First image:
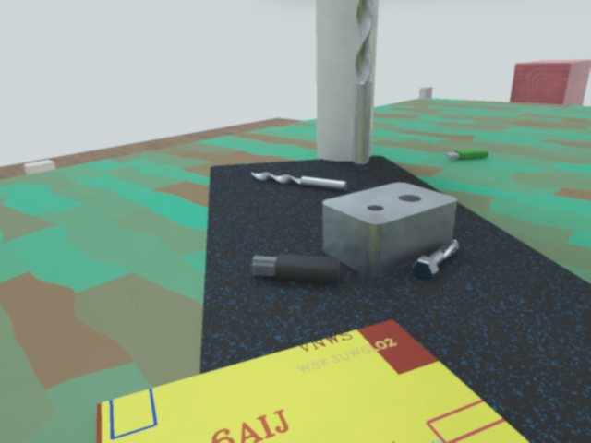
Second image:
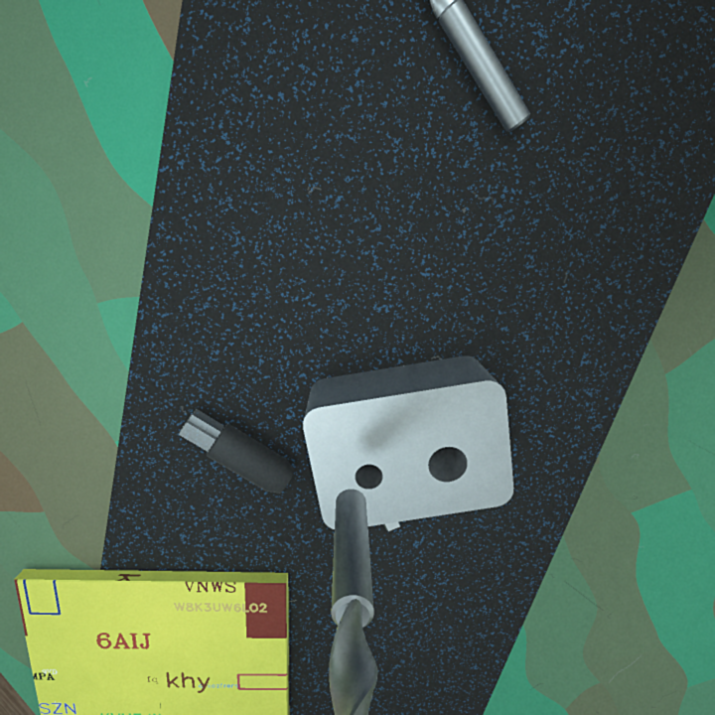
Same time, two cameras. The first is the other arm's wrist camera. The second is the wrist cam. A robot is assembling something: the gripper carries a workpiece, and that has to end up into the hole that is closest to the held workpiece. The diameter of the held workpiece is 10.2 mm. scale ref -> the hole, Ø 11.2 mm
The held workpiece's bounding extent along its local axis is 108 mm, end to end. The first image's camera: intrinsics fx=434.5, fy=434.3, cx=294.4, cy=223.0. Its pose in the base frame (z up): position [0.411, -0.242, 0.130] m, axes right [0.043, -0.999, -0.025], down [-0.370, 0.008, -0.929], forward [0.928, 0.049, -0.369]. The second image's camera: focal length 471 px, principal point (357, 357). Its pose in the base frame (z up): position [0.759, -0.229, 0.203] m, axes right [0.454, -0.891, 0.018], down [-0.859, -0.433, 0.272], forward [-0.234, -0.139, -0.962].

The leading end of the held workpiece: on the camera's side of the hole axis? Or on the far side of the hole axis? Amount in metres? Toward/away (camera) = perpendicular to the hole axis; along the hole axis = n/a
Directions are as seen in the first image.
far side, 0.002 m
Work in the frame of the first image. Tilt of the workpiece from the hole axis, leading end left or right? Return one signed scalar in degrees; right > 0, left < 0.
0
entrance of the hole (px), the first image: (375, 207)
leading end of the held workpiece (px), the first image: (360, 162)
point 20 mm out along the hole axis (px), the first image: (376, 177)
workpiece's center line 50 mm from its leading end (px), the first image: (363, 78)
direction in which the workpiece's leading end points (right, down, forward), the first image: [0.02, 0.93, 0.37]
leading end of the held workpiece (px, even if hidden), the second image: (350, 500)
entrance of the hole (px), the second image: (368, 476)
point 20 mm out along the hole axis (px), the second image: (371, 505)
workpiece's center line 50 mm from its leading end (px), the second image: (352, 621)
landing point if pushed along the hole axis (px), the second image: (350, 459)
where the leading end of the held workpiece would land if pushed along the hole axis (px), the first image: (359, 206)
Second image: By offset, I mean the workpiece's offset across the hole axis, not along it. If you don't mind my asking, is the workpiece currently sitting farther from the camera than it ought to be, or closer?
closer
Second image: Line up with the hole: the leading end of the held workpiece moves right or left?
right
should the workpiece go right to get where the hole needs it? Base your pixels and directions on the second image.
yes
